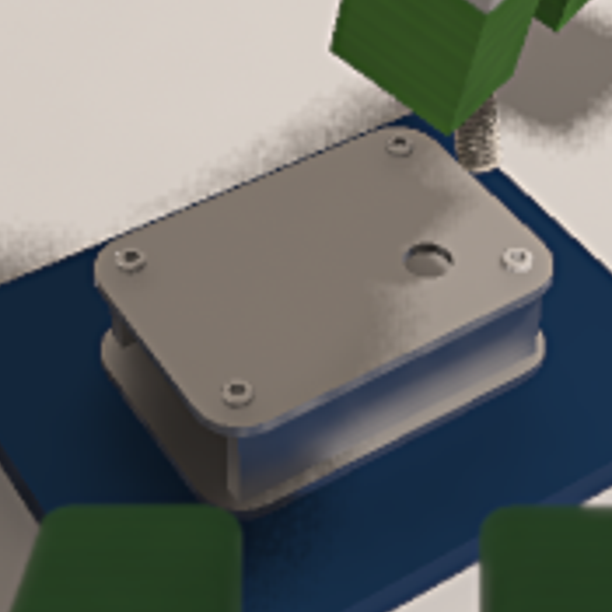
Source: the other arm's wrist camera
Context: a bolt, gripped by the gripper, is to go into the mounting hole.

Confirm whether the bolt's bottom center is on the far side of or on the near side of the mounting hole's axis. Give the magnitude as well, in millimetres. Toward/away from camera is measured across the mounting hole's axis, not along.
near side, 2.9 mm
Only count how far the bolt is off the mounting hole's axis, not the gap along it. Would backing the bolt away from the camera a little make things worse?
No
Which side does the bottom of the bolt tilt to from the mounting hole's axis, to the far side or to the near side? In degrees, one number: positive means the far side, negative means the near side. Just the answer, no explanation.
-13
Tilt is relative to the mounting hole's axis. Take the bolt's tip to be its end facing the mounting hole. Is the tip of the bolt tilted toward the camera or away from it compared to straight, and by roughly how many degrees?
Toward the camera, 13°
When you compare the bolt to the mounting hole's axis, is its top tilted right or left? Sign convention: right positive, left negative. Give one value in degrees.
-10
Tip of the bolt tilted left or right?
Right
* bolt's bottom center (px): (480, 162)
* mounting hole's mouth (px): (427, 260)
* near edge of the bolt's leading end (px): (479, 173)
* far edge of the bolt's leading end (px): (481, 151)
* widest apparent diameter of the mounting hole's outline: 50 px
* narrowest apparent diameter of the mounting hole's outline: 35 px
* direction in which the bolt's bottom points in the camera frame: [0.13, 0.93, 0.35]
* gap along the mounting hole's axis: 21.0 mm
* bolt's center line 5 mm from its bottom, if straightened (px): (482, 132)
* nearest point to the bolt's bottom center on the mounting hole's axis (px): (434, 144)
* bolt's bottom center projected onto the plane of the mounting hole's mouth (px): (471, 278)
